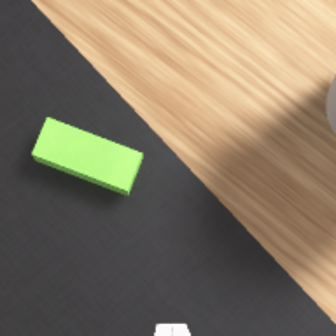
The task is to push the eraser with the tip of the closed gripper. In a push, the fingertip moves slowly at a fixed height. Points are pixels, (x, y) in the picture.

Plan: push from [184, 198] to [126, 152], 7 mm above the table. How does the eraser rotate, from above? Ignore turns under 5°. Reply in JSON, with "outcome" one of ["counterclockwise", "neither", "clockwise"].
{"outcome": "counterclockwise"}

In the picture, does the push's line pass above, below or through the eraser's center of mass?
Above it

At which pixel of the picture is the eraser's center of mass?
[88, 157]

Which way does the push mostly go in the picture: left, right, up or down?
left
